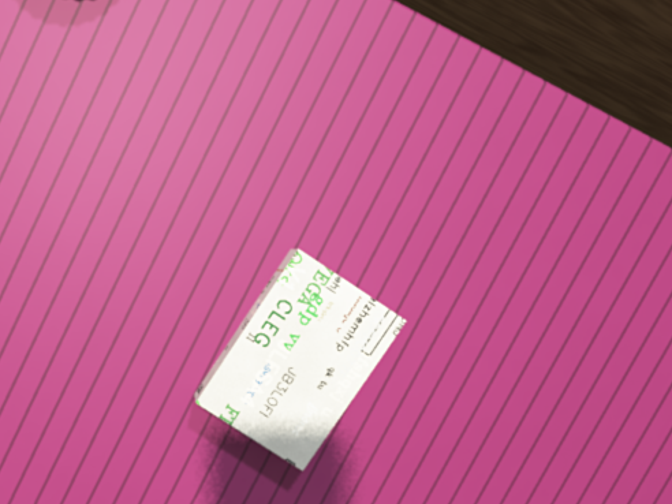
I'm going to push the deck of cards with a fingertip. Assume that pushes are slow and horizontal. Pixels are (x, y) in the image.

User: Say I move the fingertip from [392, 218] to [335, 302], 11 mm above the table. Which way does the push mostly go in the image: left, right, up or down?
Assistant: down

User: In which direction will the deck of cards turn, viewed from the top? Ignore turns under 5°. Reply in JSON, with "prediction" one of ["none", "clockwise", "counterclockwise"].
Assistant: {"prediction": "none"}
